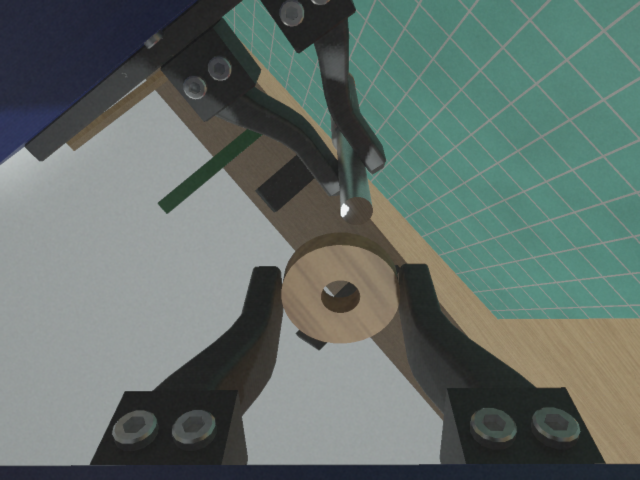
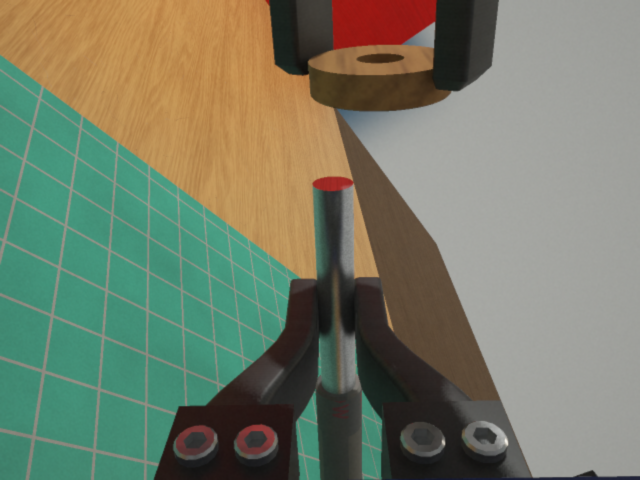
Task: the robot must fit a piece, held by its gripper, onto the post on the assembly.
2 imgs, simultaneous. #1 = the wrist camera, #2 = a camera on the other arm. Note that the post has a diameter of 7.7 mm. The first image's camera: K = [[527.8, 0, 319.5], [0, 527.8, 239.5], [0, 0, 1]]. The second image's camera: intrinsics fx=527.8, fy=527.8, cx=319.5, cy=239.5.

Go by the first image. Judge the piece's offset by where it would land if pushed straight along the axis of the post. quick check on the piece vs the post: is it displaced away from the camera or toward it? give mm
away from the camera, 9.2 mm

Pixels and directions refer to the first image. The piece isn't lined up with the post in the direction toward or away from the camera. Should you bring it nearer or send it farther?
Nearer

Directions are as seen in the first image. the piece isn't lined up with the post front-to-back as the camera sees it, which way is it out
back, away from the camera

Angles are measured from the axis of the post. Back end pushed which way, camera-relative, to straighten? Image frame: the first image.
Away from the camera.

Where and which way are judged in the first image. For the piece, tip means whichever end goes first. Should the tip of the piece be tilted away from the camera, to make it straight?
No

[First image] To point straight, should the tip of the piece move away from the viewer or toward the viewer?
toward

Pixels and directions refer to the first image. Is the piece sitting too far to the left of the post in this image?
Yes
